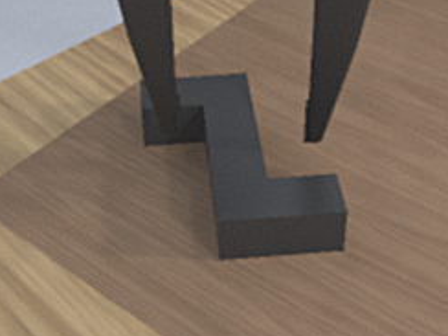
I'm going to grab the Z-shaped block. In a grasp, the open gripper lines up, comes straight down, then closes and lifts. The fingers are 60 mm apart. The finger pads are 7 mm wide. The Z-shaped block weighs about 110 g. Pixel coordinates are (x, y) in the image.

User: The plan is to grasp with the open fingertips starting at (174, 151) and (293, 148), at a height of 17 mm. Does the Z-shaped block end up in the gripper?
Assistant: Yes
